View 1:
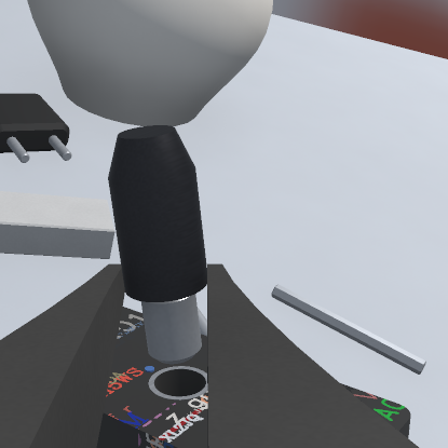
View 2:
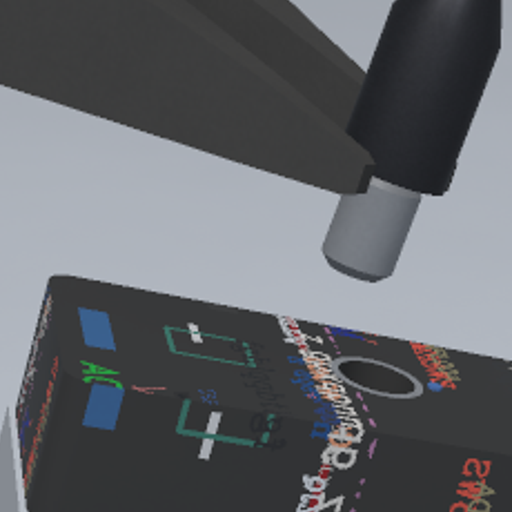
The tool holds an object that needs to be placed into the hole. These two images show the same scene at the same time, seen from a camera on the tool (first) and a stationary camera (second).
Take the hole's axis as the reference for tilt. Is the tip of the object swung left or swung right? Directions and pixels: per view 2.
It's swung left.
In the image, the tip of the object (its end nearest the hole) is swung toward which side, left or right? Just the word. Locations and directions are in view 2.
left
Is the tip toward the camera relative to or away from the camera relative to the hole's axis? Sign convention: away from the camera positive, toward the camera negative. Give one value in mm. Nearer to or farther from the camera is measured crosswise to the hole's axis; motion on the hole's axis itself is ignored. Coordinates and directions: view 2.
5.5
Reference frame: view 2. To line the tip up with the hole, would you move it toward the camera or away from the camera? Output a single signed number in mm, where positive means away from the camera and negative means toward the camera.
-5.5
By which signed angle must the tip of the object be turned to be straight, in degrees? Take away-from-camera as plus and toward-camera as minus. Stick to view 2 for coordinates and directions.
+4°
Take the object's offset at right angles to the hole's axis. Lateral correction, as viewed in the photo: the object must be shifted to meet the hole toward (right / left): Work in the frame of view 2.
Right
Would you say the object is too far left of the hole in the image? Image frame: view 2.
Yes
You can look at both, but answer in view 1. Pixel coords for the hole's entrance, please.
[180, 382]
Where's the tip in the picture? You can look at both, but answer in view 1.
[175, 354]
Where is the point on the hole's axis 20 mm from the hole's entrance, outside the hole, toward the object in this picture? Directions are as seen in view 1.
[178, 290]
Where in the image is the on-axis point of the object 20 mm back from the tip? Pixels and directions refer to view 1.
[162, 252]
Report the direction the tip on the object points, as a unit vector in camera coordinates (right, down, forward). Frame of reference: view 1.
[0.11, 0.94, 0.31]
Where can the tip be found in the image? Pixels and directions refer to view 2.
[353, 271]
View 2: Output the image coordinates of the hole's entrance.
[376, 377]
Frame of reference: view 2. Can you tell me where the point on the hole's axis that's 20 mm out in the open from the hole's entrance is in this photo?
[420, 236]
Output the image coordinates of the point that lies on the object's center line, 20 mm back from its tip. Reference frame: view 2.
[406, 130]
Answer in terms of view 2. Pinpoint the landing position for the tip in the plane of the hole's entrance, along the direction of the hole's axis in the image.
[329, 349]
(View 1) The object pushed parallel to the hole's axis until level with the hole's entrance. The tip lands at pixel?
[176, 407]
